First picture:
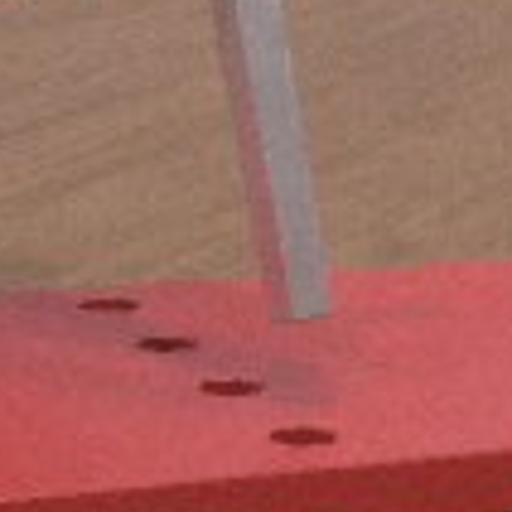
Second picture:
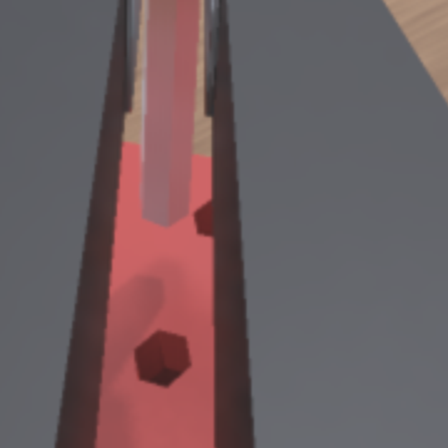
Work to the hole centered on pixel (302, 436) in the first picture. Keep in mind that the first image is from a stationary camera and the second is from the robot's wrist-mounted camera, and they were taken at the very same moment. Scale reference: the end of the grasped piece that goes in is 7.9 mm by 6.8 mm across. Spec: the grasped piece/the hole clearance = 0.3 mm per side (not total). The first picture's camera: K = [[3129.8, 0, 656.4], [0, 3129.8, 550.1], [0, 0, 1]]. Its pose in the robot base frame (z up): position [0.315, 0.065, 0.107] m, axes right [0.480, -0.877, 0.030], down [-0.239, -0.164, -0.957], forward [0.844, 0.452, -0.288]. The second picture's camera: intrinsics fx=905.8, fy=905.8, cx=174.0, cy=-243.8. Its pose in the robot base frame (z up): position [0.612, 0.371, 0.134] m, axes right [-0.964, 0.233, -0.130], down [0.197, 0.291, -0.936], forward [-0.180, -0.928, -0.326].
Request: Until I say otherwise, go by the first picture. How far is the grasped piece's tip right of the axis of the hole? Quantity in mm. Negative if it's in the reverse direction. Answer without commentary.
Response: -0.1
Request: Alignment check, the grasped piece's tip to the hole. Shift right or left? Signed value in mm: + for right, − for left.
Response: 0.1
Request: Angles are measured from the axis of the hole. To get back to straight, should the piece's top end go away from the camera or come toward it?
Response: Away
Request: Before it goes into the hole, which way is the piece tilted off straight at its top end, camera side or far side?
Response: Camera side
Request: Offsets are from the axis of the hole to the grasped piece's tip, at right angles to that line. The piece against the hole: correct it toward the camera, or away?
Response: toward the camera
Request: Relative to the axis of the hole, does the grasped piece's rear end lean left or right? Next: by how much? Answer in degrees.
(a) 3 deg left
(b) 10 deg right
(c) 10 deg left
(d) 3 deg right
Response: c
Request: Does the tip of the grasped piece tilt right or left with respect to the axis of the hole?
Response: Right
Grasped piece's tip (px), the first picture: [301, 314]
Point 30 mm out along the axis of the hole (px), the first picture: [302, 170]
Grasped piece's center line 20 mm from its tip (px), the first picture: [270, 144]
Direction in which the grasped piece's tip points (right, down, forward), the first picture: [0.13, 0.93, 0.36]
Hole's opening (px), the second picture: [217, 218]
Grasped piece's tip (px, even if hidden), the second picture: [164, 207]
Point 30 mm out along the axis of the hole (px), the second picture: [194, 62]
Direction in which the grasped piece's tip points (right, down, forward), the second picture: [-0.03, 0.92, 0.39]
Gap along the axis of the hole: 11.6 mm
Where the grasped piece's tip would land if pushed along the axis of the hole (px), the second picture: [174, 266]
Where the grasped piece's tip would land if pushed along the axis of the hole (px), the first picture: [301, 413]
